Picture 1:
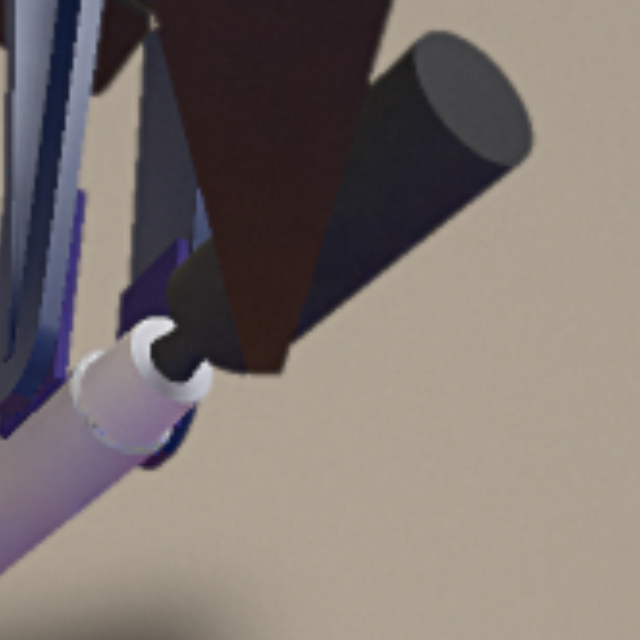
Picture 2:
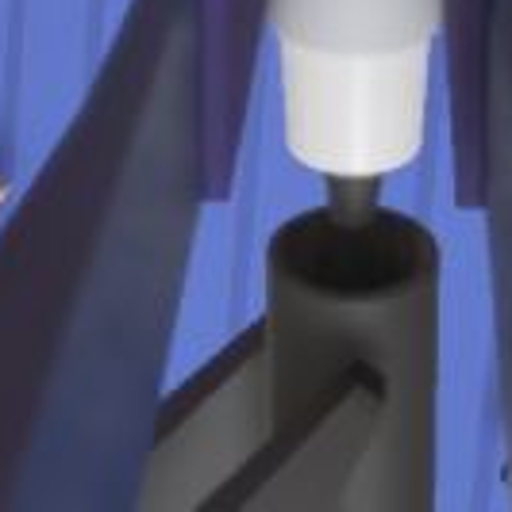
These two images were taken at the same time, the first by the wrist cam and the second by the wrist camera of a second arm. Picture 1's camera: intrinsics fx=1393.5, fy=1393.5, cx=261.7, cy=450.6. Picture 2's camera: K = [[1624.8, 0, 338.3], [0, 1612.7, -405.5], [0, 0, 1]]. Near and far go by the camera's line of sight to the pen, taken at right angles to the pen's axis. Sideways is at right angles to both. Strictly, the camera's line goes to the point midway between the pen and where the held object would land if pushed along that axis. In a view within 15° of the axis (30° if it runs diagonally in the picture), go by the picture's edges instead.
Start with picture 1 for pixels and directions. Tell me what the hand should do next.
It's lined up and straight, so guide it straight on.
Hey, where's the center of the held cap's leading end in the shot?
[221, 317]
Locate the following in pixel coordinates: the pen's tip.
[206, 330]
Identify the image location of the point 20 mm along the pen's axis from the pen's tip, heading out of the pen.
[291, 256]
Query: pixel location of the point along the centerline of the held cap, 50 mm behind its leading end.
[466, 105]
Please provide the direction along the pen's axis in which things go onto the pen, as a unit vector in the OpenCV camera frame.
[-0.59, 0.43, 0.68]
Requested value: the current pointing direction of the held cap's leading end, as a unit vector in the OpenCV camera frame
[-0.59, 0.43, 0.68]
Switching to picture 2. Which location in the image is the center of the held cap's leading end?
[353, 247]
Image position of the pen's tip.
[353, 216]
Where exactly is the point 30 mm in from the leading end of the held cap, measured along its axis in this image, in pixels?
[350, 495]
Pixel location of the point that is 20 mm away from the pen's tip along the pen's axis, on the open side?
[351, 384]
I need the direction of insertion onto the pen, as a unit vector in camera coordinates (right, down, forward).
[0.01, -0.99, -0.17]
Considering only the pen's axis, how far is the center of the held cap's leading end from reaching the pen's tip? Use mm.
4 mm
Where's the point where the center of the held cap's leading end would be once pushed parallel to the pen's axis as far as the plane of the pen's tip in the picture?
[353, 216]
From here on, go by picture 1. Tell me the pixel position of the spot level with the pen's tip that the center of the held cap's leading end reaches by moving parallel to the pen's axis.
[206, 330]
